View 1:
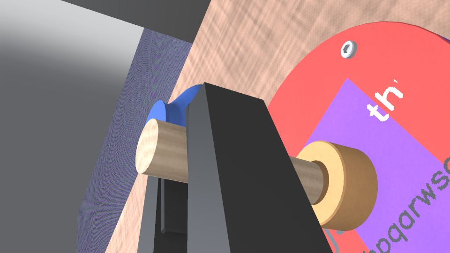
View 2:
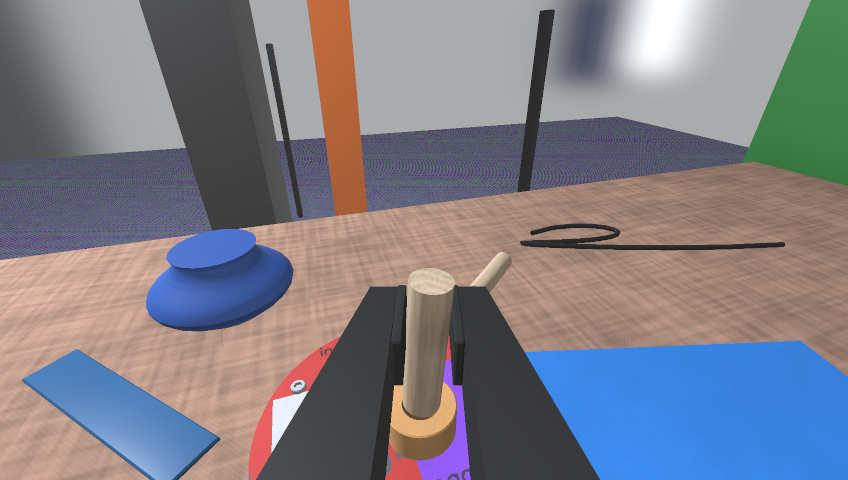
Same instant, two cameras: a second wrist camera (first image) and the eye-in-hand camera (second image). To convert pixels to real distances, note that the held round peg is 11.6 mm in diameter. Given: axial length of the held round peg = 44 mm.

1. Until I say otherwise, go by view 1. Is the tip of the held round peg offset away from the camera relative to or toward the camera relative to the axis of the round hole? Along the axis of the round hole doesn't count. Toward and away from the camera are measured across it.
toward
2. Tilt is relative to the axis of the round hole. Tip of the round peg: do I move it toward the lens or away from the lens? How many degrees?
Toward the lens, 3°
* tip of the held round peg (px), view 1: [307, 184]
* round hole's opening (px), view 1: [313, 182]
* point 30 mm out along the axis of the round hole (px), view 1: [211, 163]
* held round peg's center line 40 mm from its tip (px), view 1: [164, 150]
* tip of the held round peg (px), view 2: [421, 400]
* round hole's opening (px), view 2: [420, 403]
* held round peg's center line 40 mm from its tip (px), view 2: [430, 294]
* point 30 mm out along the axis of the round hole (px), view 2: [419, 329]
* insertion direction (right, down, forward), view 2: [0.00, 0.87, 0.49]
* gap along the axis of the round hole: 2.7 mm
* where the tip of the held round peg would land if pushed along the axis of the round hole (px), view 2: [421, 406]
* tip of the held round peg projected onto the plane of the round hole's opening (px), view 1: [315, 185]
